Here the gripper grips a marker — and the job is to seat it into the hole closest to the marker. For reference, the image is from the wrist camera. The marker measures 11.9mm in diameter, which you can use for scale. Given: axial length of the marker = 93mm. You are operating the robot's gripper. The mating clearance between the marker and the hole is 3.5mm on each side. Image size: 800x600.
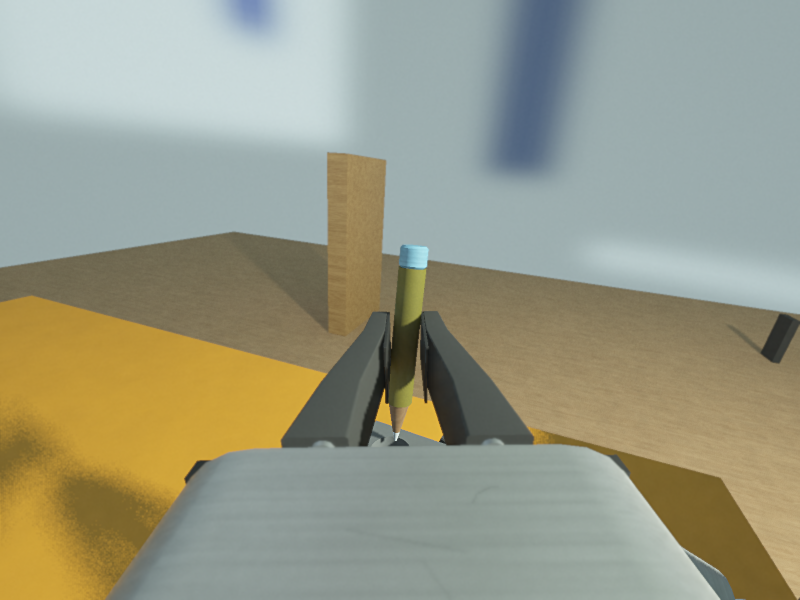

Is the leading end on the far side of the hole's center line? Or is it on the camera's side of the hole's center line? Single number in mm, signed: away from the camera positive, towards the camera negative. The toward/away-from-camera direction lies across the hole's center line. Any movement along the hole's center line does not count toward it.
5
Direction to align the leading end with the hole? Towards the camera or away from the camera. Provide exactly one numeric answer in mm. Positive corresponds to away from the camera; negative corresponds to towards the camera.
-5
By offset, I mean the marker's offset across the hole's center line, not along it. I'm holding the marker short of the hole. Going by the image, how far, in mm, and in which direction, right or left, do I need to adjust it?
2 mm, left
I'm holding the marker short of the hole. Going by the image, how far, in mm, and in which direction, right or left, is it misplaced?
2 mm, right
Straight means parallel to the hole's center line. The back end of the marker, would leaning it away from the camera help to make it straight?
No
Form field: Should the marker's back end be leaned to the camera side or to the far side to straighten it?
The back end should be leaned 5° to the camera side.
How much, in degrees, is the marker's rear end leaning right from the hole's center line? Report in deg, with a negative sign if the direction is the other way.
5
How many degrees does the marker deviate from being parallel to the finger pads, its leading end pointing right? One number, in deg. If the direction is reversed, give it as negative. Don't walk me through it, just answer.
-6
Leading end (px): [395, 440]
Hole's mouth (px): [390, 449]
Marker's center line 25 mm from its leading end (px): [399, 393]
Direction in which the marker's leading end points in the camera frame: [-0.09, 0.97, 0.24]
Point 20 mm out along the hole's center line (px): [390, 413]
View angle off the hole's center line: 49°
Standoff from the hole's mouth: 1 mm
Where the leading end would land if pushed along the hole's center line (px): [395, 442]
